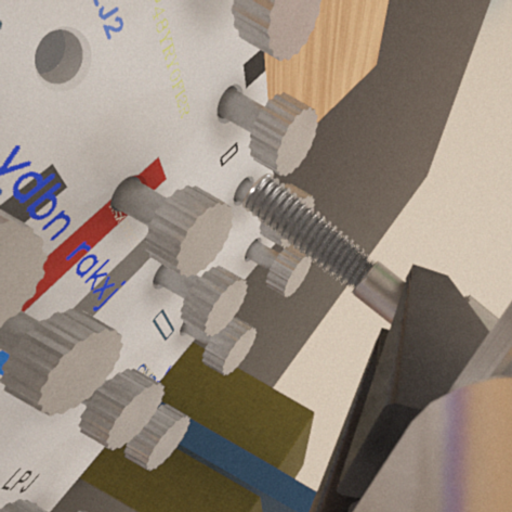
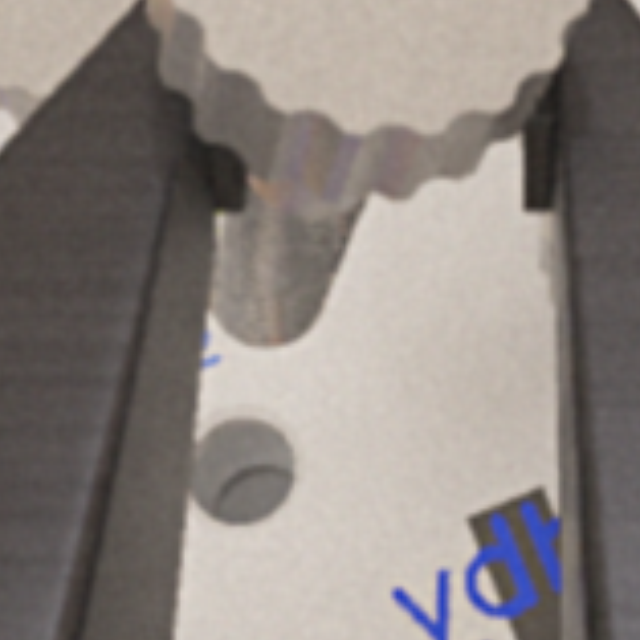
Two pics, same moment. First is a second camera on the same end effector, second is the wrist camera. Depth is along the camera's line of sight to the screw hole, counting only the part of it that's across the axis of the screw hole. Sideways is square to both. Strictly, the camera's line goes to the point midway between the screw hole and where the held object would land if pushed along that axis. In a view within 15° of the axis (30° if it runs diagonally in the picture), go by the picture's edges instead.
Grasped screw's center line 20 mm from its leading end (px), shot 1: x=329, y=248
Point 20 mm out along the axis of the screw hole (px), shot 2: x=215, y=415
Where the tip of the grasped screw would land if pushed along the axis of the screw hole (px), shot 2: x=310, y=435
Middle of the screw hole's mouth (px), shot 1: x=64, y=60
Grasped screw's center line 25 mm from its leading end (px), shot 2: x=301, y=180
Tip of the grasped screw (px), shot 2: x=265, y=293
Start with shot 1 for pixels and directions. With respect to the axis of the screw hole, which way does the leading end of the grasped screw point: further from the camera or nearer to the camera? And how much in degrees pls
7.1° nearer
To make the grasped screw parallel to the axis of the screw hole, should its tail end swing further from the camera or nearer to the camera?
Nearer
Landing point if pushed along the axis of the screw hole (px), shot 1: x=80, y=88
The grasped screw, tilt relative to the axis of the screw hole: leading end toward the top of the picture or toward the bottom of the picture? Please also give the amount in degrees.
9.3° up
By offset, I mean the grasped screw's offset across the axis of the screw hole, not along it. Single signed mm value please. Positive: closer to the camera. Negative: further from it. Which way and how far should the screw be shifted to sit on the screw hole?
6.9
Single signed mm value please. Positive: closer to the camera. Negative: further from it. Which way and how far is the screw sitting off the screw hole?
-6.9
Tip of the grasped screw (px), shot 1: x=256, y=190
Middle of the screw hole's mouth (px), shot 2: x=240, y=468
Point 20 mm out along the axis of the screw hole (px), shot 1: x=148, y=108
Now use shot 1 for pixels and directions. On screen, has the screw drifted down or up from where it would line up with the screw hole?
Down
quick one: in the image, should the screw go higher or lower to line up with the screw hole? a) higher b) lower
a
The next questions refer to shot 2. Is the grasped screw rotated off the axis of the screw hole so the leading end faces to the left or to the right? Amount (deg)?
10.7° left
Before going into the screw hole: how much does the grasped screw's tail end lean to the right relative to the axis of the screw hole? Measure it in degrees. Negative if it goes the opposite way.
10.7
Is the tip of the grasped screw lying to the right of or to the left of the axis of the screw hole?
Right
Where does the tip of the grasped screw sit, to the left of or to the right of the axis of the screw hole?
Right
